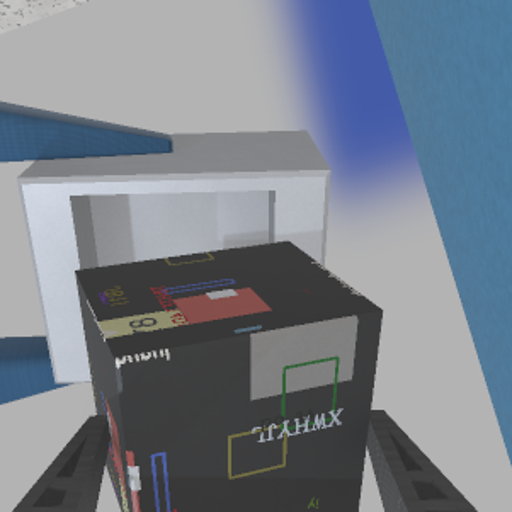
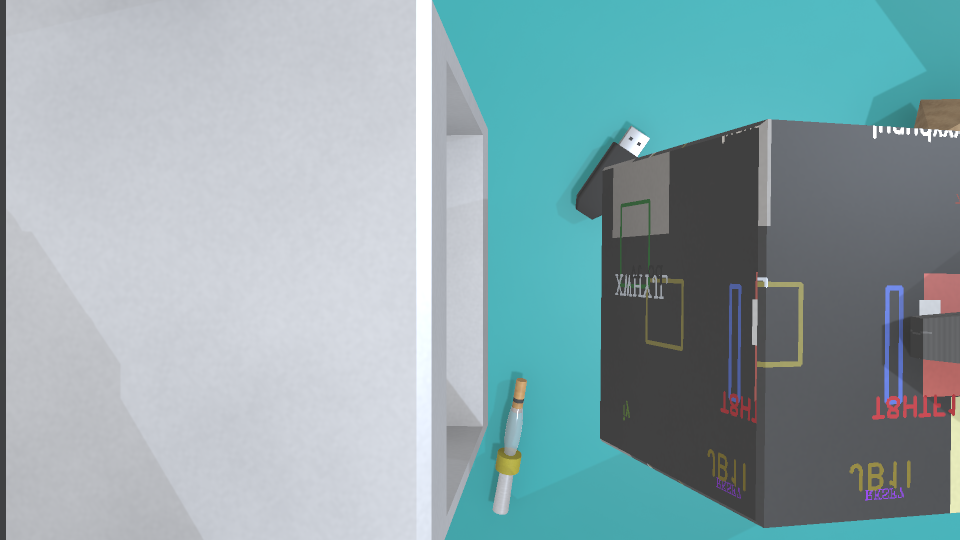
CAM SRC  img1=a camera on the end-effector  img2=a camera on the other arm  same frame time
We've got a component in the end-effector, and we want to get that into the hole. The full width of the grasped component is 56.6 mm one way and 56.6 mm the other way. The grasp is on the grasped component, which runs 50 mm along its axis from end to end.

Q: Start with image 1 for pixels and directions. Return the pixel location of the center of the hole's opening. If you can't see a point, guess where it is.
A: (178, 290)

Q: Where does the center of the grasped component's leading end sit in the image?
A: (190, 352)

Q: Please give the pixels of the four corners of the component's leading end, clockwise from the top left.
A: (77, 272), (284, 242), (278, 414), (105, 452)

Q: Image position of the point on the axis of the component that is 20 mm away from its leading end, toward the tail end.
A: (213, 386)

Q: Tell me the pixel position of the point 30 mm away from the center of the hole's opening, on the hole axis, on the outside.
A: (172, 331)

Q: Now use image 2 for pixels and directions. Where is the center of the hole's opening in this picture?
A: (468, 283)

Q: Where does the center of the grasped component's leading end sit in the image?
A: (664, 312)

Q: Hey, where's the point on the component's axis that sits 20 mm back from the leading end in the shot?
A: (766, 311)

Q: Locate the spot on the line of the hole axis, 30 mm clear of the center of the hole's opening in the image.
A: (648, 283)

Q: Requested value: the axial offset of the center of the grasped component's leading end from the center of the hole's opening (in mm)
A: 33.3

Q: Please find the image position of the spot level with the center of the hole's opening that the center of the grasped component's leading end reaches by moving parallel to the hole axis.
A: (471, 311)

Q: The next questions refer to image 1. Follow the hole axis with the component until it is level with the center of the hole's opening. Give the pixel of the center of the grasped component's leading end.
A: (194, 304)

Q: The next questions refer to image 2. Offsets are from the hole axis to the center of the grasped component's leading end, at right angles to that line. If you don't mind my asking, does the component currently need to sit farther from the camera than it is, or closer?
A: closer

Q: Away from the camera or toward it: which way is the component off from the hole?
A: away

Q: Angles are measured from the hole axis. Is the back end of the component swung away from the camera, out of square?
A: Yes

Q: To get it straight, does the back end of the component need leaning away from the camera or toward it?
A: Toward the camera

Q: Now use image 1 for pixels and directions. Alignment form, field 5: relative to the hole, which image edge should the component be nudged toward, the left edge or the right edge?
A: Left edge
